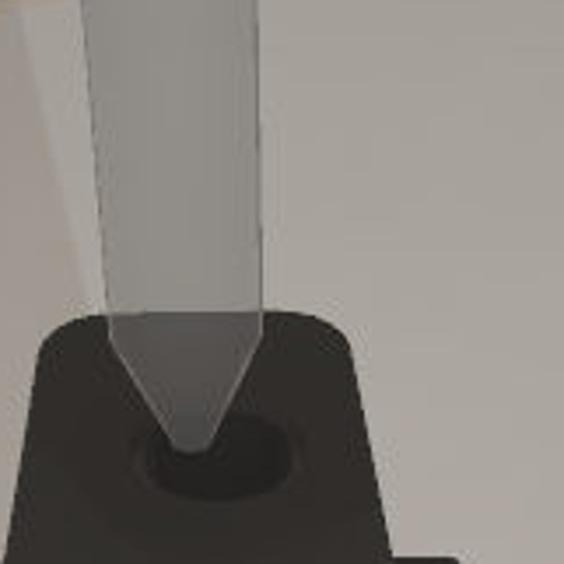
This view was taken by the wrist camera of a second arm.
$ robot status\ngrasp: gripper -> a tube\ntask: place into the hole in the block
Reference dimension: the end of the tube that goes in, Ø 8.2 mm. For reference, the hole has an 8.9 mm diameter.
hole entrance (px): [217, 446]
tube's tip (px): [191, 441]
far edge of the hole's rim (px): [216, 402]
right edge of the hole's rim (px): [297, 446]
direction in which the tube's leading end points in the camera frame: [0.05, 0.85, 0.52]
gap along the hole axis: 0.8 mm
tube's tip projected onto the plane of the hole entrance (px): [191, 453]
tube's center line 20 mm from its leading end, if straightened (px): [185, 100]

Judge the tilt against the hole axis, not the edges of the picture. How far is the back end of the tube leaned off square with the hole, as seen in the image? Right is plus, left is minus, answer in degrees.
-2°

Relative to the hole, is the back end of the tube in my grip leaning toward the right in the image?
No

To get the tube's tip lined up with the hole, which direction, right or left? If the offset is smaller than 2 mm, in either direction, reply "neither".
neither

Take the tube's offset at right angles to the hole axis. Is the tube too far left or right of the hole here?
left
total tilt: 2 degrees
